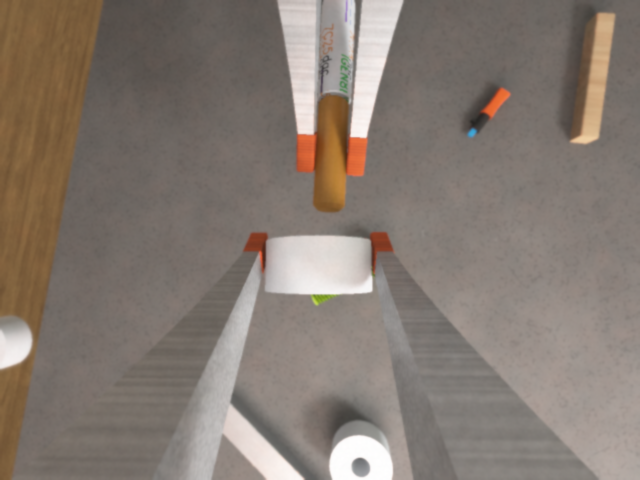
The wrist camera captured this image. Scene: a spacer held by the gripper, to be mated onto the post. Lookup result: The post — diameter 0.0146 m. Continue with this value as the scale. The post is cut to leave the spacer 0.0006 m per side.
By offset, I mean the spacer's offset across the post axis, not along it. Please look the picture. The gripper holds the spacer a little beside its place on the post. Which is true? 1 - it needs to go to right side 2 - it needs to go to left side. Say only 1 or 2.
1
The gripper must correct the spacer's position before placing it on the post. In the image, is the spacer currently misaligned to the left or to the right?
To the left
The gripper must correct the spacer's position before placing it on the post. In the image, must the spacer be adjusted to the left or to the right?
To the right
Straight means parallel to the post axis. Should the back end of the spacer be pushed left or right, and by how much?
Left, 3°
